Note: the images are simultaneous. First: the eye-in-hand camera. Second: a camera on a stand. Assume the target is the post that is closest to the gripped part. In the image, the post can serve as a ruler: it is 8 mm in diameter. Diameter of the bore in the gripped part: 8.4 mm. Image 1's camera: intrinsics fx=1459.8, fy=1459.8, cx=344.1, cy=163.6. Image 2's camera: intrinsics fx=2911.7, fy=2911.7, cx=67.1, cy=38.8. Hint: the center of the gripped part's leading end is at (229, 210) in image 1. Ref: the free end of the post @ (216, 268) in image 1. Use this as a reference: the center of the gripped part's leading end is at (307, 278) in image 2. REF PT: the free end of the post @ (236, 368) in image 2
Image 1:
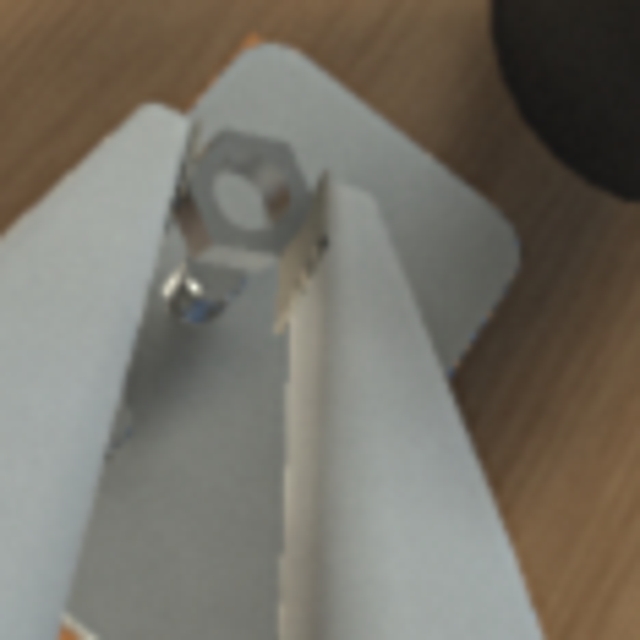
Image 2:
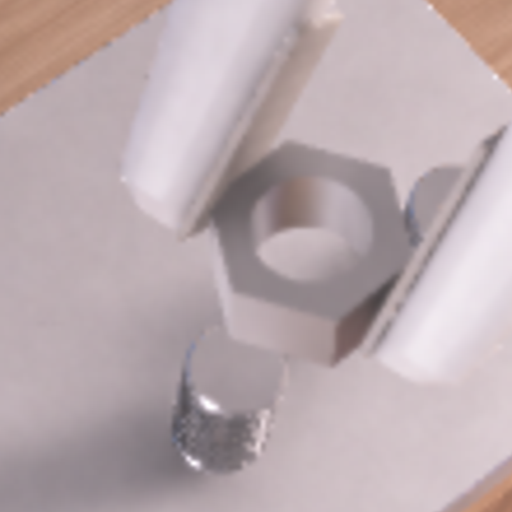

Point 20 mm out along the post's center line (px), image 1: (260, 214)
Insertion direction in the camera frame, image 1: [-0.31, 0.36, 0.88]
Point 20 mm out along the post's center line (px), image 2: (267, 252)
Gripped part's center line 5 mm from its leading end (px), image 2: (310, 242)
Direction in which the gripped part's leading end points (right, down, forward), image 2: [0.03, 0.57, 0.82]
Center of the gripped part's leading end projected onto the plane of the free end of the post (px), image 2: (274, 386)
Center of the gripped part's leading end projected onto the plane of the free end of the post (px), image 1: (190, 262)

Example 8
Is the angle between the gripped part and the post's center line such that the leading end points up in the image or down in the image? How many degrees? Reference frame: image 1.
2° up

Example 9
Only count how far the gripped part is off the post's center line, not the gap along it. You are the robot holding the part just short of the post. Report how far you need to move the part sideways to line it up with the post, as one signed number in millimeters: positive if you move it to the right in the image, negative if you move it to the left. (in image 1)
+3 mm

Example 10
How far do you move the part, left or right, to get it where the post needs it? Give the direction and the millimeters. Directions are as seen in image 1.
3 mm right

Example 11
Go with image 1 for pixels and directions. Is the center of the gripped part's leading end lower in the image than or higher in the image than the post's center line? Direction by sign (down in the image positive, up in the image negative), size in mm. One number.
0

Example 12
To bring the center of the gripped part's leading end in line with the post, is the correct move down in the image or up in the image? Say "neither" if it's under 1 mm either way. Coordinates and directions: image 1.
neither

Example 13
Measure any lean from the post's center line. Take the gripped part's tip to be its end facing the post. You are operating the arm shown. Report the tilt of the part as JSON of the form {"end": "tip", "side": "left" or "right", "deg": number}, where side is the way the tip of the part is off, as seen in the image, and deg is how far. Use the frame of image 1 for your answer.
{"end": "tip", "side": "left", "deg": 6}

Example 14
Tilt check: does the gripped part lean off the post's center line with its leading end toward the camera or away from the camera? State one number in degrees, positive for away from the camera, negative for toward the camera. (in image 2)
-2

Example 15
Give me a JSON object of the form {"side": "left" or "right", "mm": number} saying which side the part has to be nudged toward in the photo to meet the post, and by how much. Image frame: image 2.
{"side": "left", "mm": 3}
